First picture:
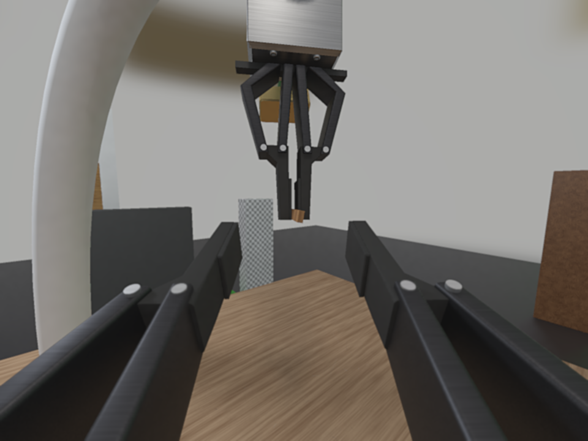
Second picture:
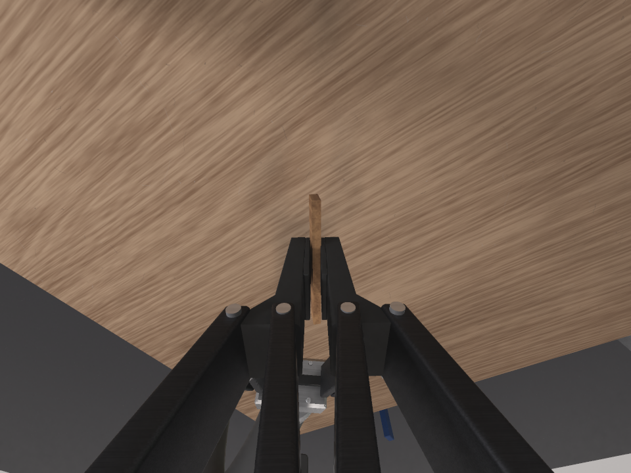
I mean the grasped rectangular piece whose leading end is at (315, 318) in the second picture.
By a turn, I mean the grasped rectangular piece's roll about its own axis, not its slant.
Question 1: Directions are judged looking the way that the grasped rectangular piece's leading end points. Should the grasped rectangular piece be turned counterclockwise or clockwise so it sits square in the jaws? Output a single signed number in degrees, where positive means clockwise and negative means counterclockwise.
+9
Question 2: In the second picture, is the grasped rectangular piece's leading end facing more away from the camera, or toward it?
away
